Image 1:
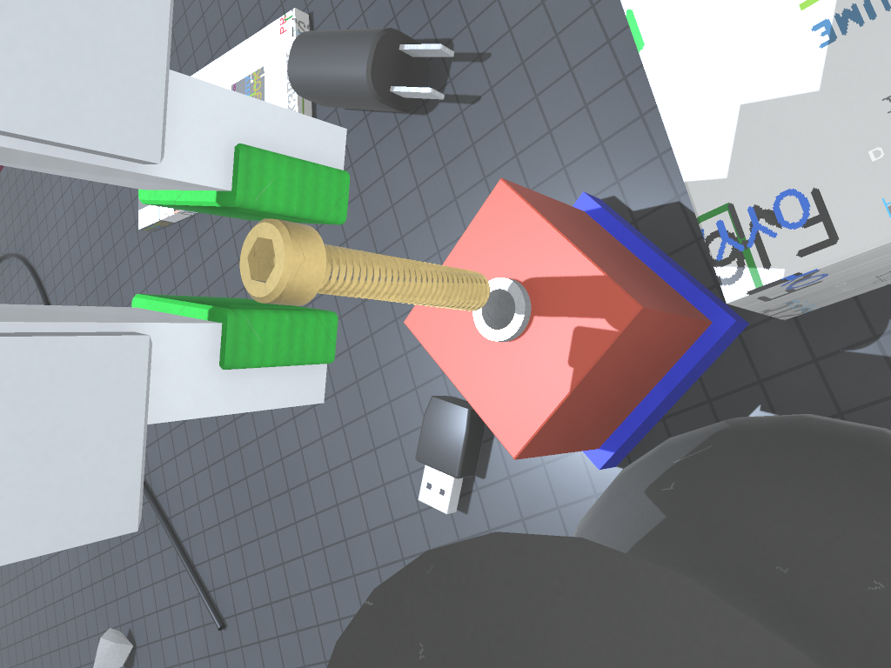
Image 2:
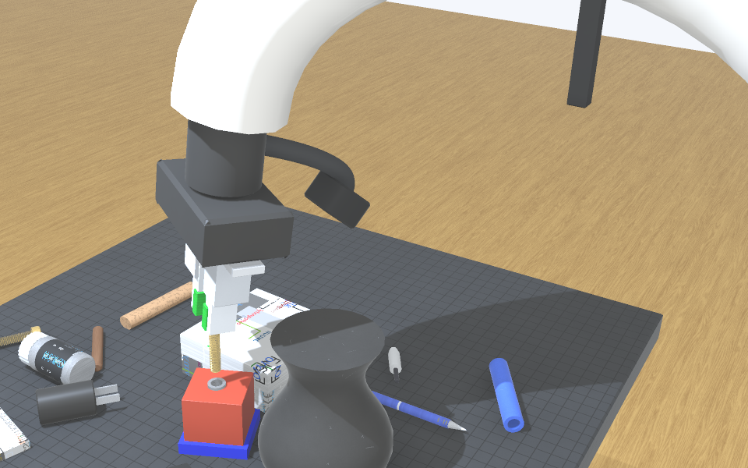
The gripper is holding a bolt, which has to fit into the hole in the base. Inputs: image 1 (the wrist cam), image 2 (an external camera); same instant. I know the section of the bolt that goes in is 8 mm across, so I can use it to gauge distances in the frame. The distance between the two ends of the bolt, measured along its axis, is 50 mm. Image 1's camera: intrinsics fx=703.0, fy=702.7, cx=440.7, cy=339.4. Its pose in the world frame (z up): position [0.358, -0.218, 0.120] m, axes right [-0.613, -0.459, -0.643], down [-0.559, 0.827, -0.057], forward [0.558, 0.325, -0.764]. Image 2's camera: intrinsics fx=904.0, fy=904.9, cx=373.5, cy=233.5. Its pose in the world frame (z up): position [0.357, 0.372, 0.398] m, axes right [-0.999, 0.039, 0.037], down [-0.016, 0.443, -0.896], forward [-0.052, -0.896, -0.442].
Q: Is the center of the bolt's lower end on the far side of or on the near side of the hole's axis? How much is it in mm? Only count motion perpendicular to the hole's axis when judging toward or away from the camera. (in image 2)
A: 2.8 mm to the far side
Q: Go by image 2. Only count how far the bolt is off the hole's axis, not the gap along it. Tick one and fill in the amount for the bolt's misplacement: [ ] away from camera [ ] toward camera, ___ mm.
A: Away from camera, 2.8 mm
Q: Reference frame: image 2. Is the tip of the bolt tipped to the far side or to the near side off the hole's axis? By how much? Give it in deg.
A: 1 deg to the far side
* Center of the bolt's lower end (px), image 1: (474, 291)
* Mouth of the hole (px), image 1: (498, 309)
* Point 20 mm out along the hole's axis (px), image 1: (436, 299)
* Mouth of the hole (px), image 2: (216, 382)
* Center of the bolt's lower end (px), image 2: (215, 369)
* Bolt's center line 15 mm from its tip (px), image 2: (215, 353)
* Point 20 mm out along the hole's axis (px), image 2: (215, 360)
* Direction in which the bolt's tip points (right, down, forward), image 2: [-0.05, 0.89, 0.46]
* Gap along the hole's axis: 9.6 mm
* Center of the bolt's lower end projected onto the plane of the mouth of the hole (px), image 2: (216, 380)
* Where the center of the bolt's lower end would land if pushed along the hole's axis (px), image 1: (502, 296)
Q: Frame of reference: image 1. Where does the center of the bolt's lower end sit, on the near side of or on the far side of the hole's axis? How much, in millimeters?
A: 0.6 mm to the near side
